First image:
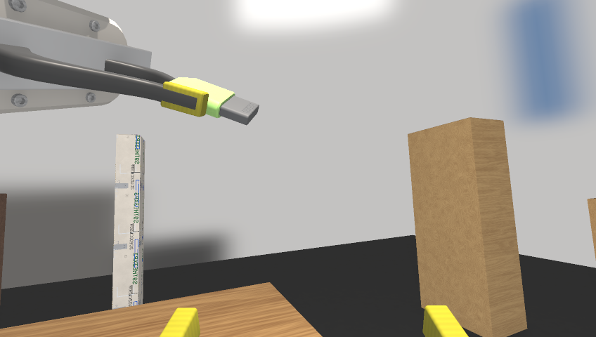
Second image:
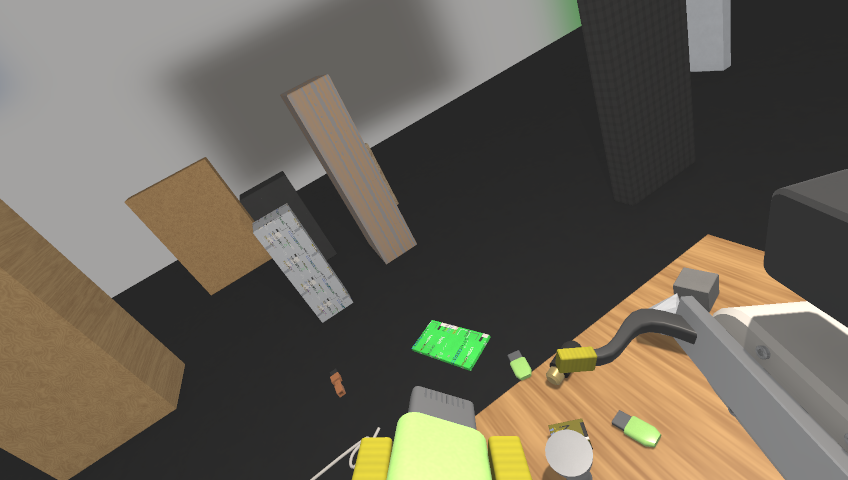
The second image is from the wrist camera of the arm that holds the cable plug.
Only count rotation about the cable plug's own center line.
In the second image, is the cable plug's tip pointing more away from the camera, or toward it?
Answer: Away

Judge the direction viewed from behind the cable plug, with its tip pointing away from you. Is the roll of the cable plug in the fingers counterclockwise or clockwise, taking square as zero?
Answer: Clockwise

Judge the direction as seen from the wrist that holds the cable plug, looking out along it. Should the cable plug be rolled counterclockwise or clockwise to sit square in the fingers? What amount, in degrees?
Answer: 18 degrees counterclockwise

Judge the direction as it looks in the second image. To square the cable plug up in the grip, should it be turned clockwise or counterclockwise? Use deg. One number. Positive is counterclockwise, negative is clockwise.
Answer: 18
